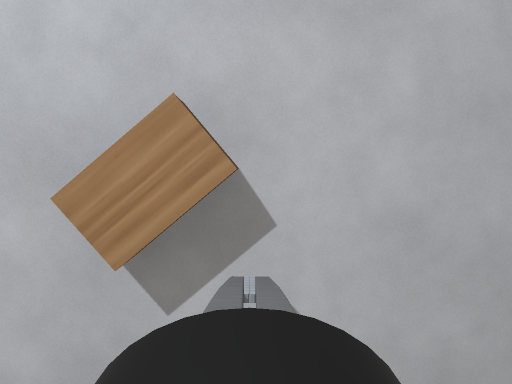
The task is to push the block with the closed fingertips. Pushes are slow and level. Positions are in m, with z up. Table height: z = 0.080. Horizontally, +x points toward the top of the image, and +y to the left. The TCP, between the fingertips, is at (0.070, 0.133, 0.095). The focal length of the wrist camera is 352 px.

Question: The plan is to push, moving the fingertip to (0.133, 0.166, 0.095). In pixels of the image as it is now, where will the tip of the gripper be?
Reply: (174, 140)

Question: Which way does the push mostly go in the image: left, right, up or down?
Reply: up

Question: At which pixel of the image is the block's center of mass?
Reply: (151, 182)

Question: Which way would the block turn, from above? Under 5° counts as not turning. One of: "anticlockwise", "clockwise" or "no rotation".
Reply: anticlockwise
